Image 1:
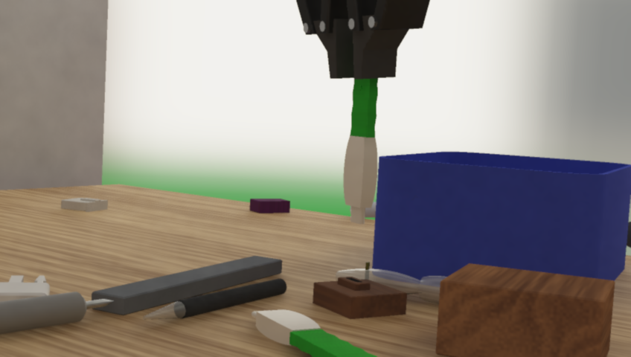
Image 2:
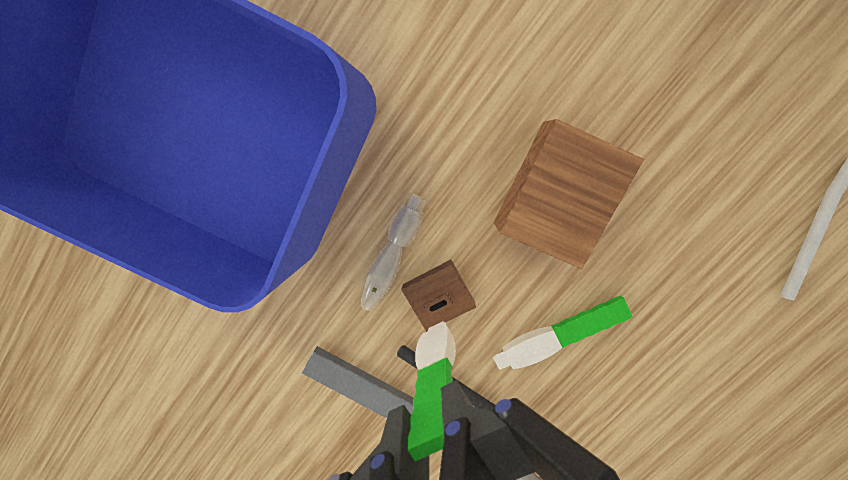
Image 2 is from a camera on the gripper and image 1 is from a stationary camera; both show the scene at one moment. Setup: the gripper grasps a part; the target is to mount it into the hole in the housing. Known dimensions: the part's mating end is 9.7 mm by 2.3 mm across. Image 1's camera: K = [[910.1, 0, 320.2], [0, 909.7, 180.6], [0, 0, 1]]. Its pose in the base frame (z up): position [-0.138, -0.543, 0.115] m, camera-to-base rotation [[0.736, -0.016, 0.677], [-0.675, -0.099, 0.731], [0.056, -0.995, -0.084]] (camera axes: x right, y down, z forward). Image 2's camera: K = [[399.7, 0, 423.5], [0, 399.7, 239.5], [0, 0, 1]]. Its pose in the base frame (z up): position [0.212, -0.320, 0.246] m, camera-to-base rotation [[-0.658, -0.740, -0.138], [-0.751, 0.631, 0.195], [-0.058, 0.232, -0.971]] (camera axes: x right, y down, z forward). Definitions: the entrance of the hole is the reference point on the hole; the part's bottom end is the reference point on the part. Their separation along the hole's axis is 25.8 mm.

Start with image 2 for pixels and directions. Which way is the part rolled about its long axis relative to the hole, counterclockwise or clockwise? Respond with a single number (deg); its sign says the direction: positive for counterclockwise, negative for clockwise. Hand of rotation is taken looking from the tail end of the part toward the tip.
0.0
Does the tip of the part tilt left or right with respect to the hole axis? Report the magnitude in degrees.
0.0°
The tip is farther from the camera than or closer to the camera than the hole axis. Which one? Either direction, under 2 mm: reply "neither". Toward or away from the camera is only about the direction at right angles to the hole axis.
neither
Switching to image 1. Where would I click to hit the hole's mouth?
(353, 279)
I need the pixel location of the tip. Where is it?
(357, 222)
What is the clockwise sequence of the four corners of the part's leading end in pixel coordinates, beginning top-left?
(349, 221), (353, 221), (364, 224), (360, 224)
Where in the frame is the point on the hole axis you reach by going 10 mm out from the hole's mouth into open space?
(355, 257)
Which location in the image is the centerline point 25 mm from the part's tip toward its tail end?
(360, 167)
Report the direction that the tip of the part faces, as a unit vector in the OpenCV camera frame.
[-0.06, 0.99, 0.08]
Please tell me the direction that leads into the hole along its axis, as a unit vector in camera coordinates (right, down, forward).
[-0.06, 0.99, 0.08]
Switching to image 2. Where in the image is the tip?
(437, 326)
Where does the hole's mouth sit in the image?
(438, 305)
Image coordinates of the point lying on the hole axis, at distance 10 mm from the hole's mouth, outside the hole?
(437, 313)
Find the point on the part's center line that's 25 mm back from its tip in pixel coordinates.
(435, 352)
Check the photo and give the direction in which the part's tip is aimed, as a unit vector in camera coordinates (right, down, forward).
[0.06, -0.23, 0.97]
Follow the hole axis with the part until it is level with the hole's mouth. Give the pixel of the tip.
(438, 305)
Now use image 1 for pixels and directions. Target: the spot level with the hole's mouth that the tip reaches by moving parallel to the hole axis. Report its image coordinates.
(353, 279)
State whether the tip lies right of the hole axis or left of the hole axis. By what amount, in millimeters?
0 mm
